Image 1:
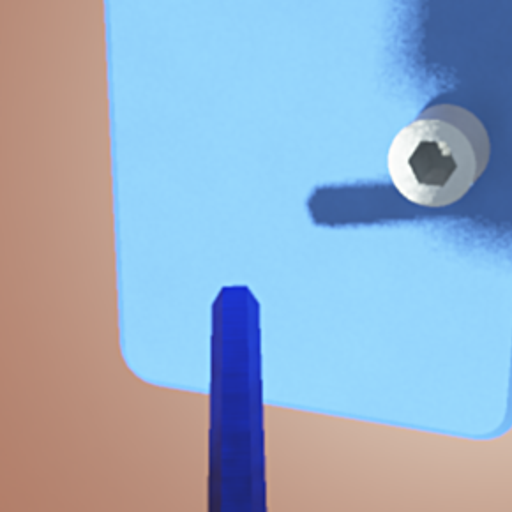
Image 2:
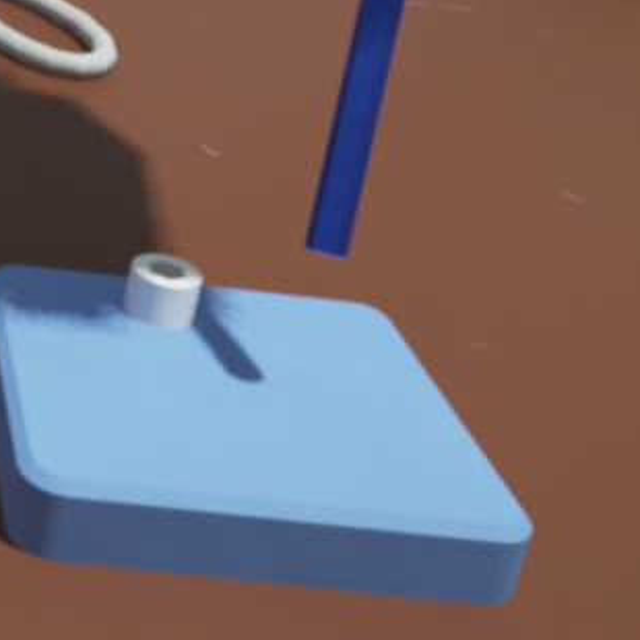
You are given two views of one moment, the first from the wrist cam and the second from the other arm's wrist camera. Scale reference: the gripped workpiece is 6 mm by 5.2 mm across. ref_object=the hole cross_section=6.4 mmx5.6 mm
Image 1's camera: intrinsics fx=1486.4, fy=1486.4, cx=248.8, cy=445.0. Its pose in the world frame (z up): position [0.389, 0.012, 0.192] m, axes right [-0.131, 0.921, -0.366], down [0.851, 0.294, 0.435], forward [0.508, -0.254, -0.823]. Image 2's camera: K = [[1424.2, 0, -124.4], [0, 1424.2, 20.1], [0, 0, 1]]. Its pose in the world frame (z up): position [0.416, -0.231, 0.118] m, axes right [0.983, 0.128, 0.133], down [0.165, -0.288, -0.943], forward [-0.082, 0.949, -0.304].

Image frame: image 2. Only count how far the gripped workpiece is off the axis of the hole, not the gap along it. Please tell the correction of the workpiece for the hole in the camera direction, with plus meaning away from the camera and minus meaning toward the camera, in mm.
+13 mm

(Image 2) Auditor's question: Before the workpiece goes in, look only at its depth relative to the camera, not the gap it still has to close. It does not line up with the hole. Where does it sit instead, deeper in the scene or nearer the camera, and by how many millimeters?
Nearer the camera, 13 mm

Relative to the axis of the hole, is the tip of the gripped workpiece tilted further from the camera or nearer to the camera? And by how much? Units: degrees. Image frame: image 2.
23.3 degrees nearer

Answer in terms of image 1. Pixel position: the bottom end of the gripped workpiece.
[235, 302]

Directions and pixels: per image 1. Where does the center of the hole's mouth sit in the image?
[431, 163]

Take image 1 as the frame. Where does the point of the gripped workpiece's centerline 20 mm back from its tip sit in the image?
[236, 391]

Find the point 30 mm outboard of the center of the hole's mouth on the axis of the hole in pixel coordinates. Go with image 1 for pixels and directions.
[357, 242]

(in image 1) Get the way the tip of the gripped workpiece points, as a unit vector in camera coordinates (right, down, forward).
[-0.01, -0.58, 0.82]

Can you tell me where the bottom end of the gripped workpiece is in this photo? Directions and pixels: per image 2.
[325, 253]

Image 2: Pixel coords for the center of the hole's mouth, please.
[166, 270]

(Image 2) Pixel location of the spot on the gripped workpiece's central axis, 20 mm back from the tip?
[356, 116]

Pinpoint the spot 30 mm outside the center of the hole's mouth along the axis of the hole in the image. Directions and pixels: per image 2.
[205, 93]

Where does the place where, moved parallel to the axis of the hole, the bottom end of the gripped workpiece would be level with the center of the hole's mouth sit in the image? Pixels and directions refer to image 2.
[300, 348]

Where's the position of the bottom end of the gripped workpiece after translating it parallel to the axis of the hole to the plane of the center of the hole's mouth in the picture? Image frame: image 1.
[278, 261]

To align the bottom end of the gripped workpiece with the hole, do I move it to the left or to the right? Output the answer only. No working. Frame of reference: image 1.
right

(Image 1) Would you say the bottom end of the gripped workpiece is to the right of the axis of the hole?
no
